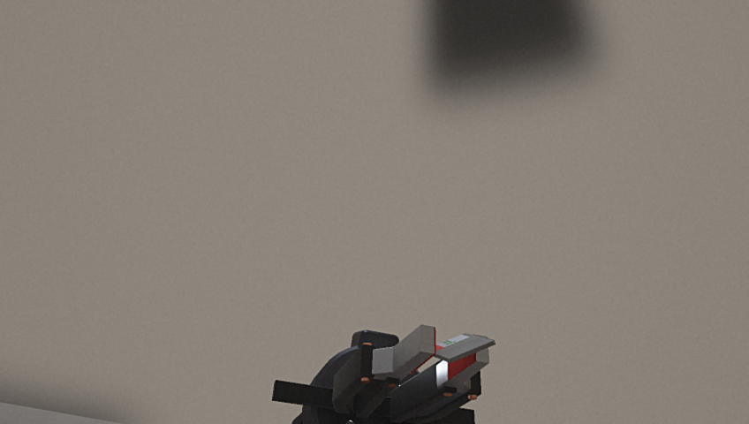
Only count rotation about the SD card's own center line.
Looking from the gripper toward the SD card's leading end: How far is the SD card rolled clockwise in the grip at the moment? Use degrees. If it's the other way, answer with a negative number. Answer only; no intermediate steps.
30
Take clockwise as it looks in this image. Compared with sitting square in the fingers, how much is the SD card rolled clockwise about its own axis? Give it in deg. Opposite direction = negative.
-30
